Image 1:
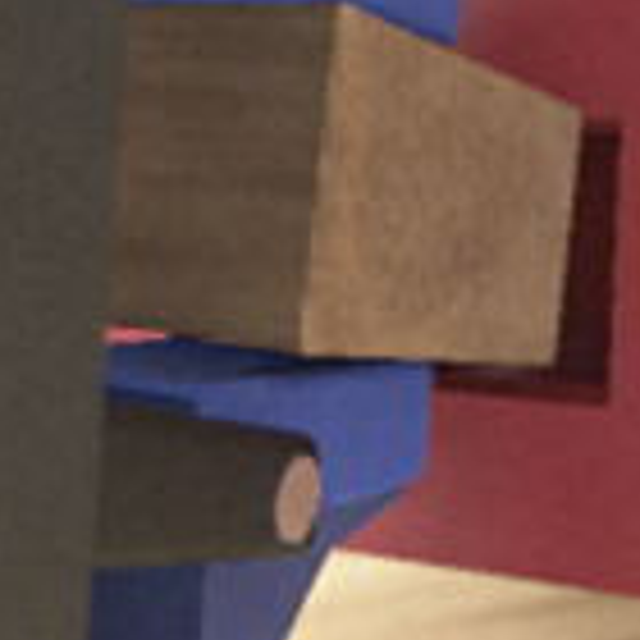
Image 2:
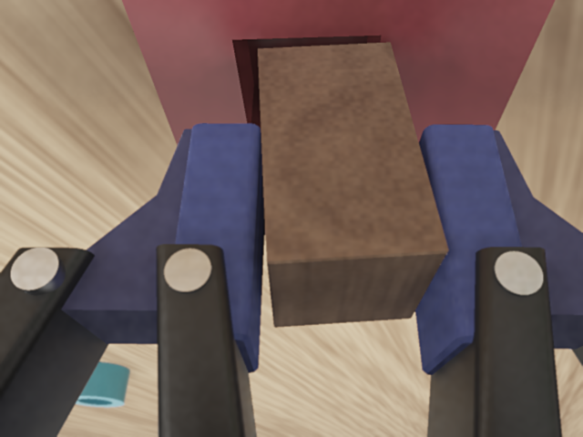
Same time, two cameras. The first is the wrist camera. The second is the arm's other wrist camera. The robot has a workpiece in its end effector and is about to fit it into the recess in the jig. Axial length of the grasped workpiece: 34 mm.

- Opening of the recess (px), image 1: [484, 257]
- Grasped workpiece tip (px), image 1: [455, 228]
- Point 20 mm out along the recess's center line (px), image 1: [353, 257]
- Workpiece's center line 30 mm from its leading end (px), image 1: [220, 175]
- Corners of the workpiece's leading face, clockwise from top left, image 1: [364, 102], [582, 111], [554, 364], [337, 336]
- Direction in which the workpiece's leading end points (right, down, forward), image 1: [0.45, 0.07, 0.89]
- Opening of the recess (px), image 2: [307, 93]
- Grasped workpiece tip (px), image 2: [321, 95]
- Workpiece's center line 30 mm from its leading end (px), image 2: [345, 266]
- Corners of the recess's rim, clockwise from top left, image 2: [231, 39], [381, 35], [367, 136], [249, 138]
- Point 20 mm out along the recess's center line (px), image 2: [307, 195]
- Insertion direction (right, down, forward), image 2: [0.01, -0.85, 0.53]
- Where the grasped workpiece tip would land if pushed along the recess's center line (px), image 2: [320, 85]
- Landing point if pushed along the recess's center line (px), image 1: [467, 228]
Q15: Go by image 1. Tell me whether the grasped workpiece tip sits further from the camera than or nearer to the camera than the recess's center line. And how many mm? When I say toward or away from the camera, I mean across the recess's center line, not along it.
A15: Further, 1.5 mm
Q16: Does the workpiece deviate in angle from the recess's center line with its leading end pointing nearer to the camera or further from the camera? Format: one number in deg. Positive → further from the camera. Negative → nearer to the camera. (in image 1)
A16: -1
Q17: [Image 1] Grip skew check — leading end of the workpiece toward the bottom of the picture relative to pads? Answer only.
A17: Yes
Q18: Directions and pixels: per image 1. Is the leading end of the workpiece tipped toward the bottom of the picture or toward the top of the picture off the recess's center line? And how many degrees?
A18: Down, 5°
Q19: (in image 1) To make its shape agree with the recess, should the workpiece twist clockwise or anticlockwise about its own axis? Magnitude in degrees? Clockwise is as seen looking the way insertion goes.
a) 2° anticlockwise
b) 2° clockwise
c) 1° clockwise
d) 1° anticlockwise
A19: a
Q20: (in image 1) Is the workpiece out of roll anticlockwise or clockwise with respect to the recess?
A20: Clockwise
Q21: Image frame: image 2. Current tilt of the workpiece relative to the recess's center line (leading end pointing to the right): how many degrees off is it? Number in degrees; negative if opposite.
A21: -5
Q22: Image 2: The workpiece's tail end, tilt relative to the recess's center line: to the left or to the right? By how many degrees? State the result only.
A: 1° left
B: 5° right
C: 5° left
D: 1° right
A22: B
